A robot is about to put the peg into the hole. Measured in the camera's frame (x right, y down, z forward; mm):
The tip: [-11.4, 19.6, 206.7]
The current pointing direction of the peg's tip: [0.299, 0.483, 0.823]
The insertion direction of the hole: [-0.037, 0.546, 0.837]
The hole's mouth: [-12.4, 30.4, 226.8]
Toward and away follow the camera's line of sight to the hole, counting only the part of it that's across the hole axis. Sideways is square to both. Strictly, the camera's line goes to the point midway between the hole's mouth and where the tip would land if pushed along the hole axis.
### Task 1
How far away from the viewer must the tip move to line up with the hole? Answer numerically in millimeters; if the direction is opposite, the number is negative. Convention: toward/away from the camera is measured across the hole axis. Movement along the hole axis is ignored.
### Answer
2
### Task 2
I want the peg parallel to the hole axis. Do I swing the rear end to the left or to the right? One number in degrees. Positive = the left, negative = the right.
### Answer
-20
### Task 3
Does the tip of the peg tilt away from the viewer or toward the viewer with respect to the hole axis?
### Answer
away
